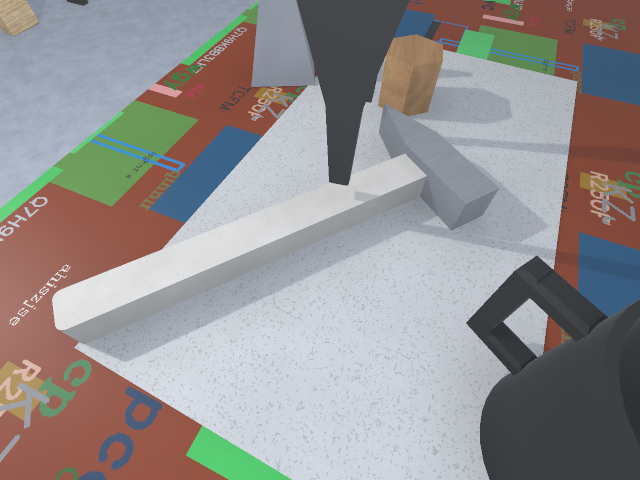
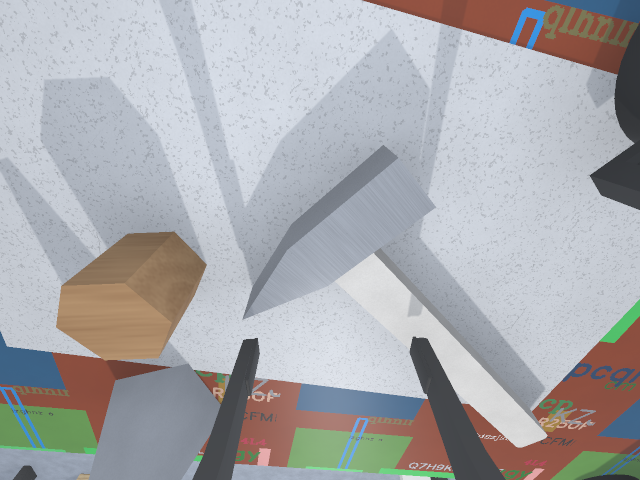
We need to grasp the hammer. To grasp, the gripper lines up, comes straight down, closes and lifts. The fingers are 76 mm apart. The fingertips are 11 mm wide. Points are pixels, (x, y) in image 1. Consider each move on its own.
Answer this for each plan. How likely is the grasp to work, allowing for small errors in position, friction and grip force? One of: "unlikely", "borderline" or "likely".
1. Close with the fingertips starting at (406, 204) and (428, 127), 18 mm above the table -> likely
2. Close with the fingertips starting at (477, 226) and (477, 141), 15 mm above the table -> unlikely
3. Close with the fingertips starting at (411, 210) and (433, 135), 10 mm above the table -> likely
